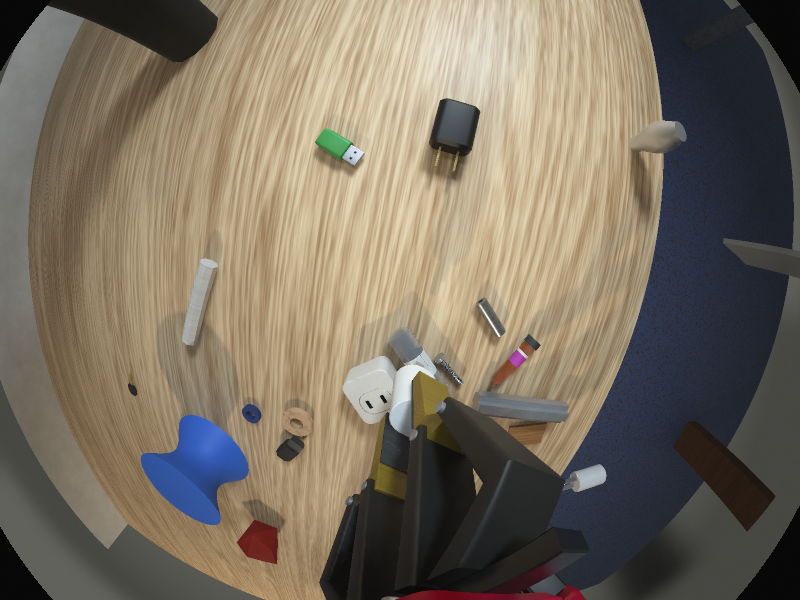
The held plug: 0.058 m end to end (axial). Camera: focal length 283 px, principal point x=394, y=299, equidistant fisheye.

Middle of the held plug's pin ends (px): x=414, y=370
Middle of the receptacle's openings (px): x=376, y=401
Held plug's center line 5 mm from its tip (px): x=414, y=373
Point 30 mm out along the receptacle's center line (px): x=371, y=426
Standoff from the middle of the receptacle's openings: 8 mm
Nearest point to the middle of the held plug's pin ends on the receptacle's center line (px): x=375, y=407
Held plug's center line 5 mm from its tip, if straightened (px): x=414, y=374
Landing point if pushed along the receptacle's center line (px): x=414, y=365
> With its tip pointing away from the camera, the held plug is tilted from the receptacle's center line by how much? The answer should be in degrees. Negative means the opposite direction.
1
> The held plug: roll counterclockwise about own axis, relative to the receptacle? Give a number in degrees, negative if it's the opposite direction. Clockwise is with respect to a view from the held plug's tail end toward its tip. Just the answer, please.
30
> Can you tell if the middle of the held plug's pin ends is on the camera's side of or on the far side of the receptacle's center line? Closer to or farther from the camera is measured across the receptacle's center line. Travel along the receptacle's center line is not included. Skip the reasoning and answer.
Camera's side
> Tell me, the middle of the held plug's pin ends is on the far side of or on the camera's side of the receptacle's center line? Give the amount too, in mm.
35 mm to the camera's side
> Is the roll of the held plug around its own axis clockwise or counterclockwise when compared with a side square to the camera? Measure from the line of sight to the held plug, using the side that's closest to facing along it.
Clockwise
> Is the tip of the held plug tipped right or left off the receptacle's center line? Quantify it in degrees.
0 deg
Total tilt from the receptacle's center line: 2 deg
